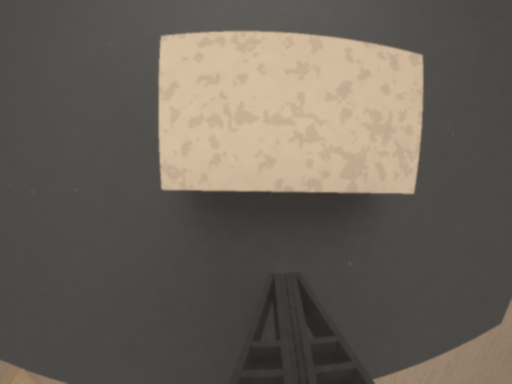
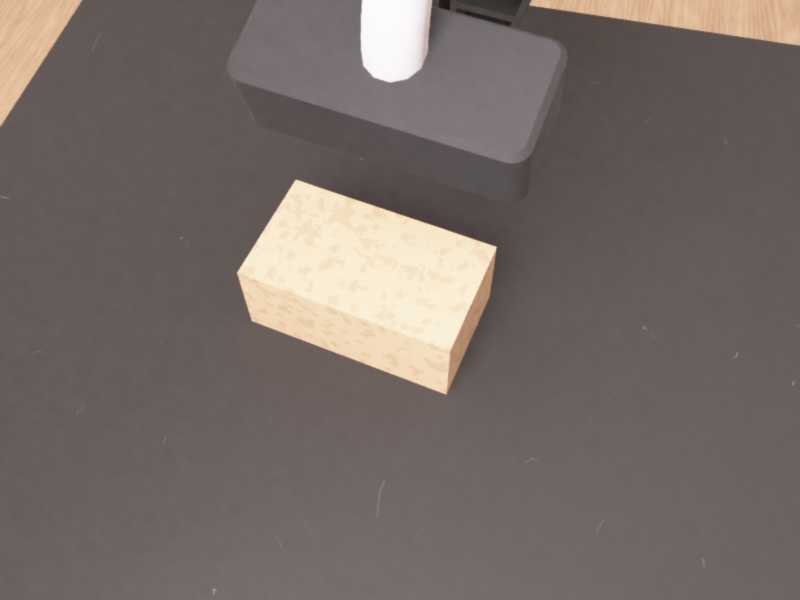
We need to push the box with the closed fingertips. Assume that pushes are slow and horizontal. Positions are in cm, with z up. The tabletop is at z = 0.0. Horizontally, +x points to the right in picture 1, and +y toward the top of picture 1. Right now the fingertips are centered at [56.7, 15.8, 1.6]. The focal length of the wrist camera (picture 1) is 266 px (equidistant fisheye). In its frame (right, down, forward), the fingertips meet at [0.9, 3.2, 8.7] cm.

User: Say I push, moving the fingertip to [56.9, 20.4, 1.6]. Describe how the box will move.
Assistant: It slides along with almost no turn.
